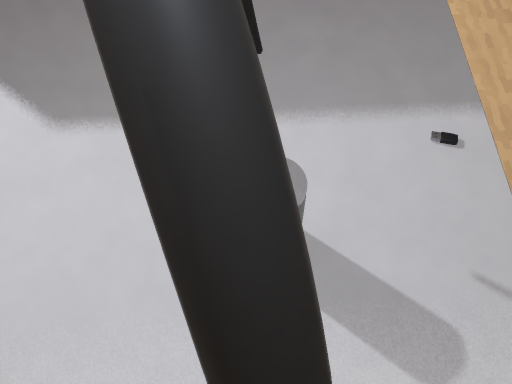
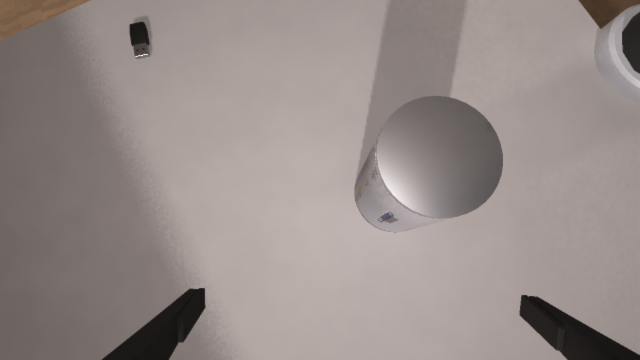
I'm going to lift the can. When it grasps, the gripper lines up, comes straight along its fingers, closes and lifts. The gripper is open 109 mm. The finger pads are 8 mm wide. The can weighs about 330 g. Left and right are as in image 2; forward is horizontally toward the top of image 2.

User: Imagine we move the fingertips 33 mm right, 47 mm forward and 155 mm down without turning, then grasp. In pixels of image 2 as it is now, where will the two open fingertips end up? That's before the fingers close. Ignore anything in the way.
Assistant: [310, 212] and [449, 215]

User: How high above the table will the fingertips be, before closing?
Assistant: 19 mm

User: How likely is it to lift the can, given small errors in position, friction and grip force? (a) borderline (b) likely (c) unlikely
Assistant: a

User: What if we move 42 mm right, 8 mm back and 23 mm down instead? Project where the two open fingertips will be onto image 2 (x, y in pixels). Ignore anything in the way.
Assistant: [325, 311] and [594, 317]

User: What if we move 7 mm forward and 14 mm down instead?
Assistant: [217, 274] and [497, 280]

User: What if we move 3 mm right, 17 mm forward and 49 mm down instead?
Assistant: [243, 249] and [467, 254]
